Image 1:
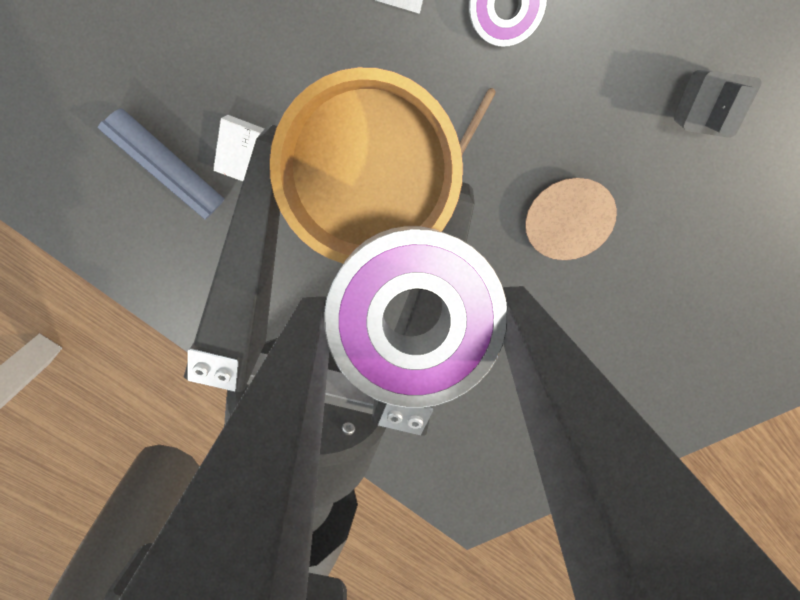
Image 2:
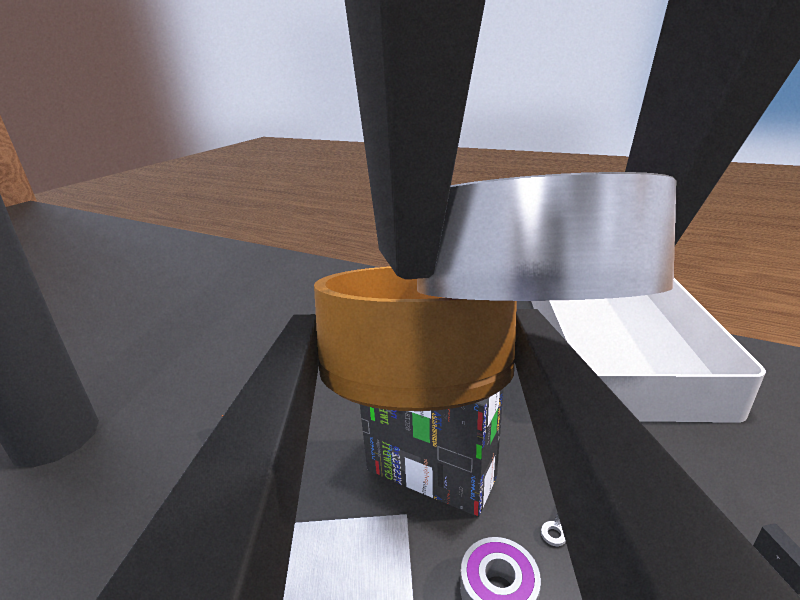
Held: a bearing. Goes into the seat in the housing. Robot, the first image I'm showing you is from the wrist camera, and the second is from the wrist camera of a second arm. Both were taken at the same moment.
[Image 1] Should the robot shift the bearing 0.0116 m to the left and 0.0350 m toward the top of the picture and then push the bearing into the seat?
No. Swing the bearing's rear end 6.1° toward the bottom of the picture, pivoting on its leading end. Then make that move, and slide it straight in.
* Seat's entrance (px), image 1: (366, 173)
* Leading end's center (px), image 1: (411, 307)
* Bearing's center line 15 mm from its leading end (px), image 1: (416, 320)
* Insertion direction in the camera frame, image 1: [-0.03, -0.30, 0.95]
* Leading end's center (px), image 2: (536, 286)
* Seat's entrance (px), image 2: (414, 279)
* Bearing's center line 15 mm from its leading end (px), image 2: (535, 203)
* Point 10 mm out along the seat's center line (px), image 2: (414, 239)
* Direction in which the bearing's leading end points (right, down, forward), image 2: [0.04, 0.99, 0.11]
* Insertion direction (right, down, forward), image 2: [0.02, 0.98, 0.22]
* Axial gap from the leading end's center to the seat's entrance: 0.0037 m
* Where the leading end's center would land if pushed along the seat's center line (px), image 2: (535, 305)
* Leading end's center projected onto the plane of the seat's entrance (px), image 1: (411, 302)

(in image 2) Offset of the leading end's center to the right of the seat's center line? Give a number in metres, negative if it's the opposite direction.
+0.0253

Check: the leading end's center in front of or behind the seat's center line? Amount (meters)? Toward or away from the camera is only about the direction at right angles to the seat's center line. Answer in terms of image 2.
In front, 0.0269 m
